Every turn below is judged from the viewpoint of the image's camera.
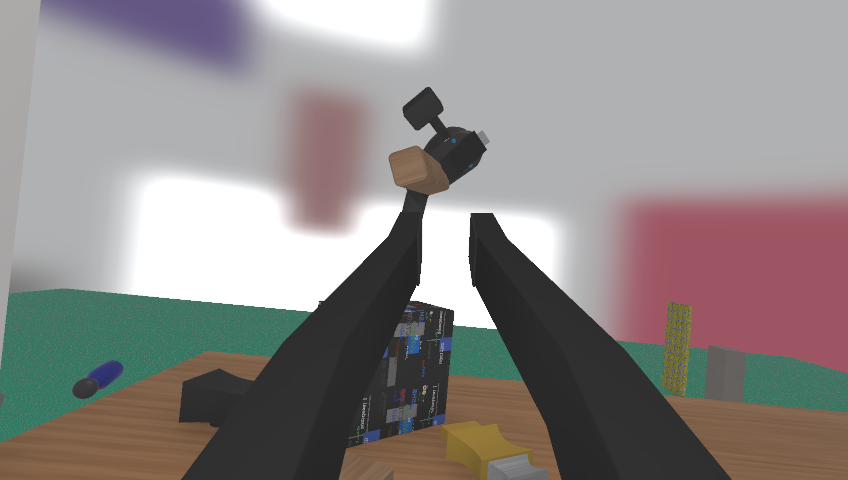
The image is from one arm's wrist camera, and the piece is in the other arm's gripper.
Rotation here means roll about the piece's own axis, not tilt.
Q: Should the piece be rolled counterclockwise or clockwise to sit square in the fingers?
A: counterclockwise
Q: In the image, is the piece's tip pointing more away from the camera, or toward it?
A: toward
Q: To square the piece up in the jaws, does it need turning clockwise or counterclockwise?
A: counterclockwise
